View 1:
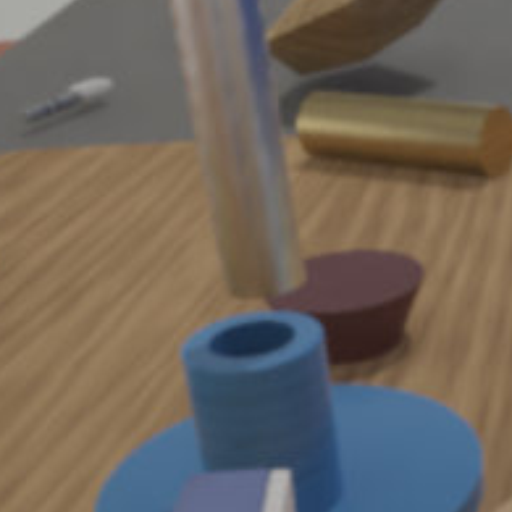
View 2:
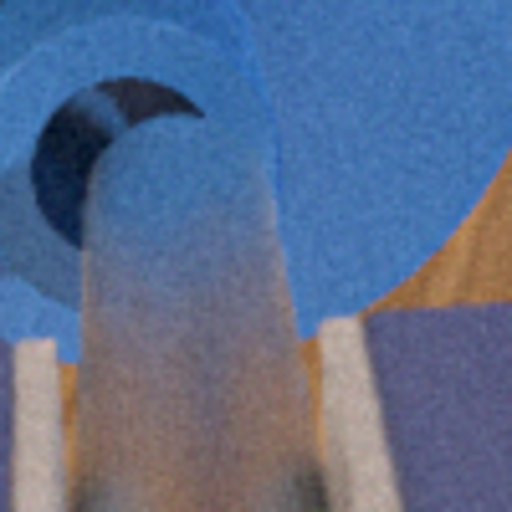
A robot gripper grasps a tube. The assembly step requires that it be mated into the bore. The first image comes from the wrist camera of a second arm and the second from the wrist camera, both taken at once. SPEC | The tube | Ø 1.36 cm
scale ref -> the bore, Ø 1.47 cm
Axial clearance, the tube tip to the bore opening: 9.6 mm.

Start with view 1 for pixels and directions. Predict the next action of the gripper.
Move the tube 4 mm left. Then slide it straight in.
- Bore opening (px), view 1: [251, 338]
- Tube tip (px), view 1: [264, 282]
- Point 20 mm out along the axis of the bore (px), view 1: [233, 227]
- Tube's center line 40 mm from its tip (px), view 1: [223, 47]
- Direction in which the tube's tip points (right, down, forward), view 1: [0.09, 0.93, 0.35]
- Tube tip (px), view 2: [178, 204]
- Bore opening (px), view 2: [127, 170]
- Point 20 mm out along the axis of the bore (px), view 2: [132, 253]
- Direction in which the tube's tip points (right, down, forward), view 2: [-0.05, -0.18, 0.98]
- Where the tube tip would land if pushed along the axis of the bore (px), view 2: [173, 167]
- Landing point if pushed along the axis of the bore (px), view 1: [273, 334]
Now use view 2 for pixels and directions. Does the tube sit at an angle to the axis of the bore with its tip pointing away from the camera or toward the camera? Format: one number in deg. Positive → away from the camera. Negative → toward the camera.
0
